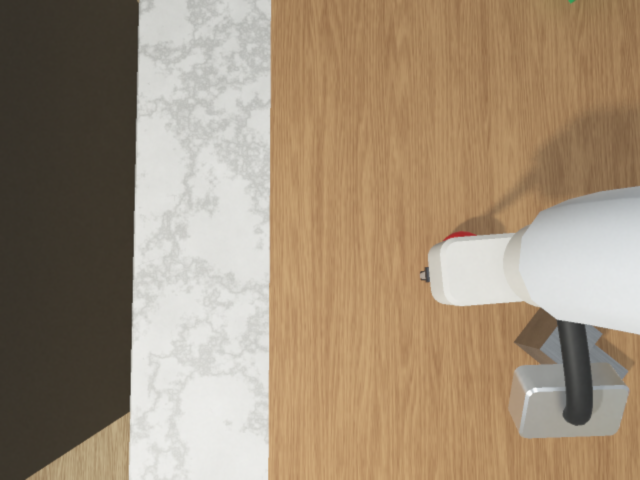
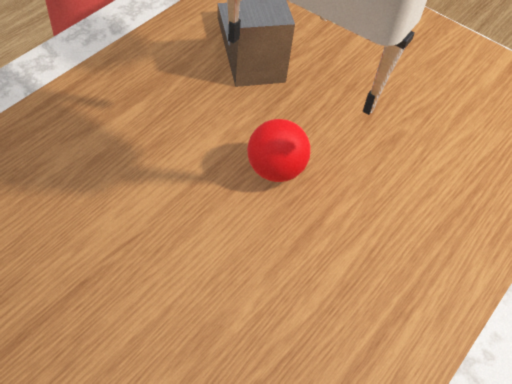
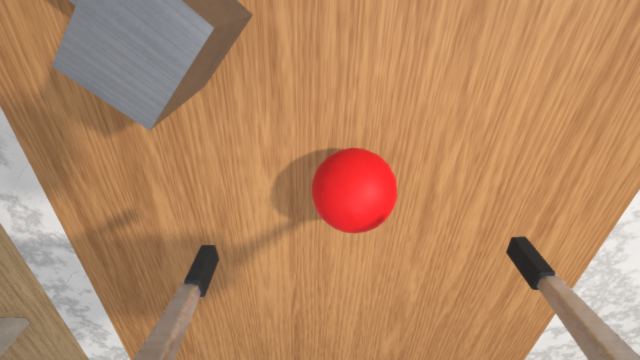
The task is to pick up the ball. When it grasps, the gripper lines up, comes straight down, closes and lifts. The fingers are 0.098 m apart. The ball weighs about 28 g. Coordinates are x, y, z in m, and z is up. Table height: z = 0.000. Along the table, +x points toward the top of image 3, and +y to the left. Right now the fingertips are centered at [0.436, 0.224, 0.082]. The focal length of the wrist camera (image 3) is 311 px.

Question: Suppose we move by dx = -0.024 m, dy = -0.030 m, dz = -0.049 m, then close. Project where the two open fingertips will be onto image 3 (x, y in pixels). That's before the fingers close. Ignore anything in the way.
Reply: [309, 218] and [502, 212]

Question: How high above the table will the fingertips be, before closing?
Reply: 0.033 m

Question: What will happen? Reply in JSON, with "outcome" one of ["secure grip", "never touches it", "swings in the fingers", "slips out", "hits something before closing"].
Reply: {"outcome": "slips out"}

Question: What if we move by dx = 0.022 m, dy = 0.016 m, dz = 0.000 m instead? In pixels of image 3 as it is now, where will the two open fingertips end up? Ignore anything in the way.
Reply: [154, 198] and [478, 188]

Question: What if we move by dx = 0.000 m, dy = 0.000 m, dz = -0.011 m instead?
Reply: [226, 230] and [492, 222]

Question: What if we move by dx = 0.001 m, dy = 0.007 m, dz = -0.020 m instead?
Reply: [214, 212] and [464, 205]

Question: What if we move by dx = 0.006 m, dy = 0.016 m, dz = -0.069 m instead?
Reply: [223, 149] and [412, 142]

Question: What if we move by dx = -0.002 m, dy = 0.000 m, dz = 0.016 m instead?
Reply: [203, 295] and [533, 288]

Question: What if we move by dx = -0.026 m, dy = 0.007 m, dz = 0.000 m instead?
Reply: [211, 301] and [467, 296]

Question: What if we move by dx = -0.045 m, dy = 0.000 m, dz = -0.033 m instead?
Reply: [250, 270] and [445, 265]

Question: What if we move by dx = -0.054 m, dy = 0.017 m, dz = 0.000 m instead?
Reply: [199, 342] and [427, 338]
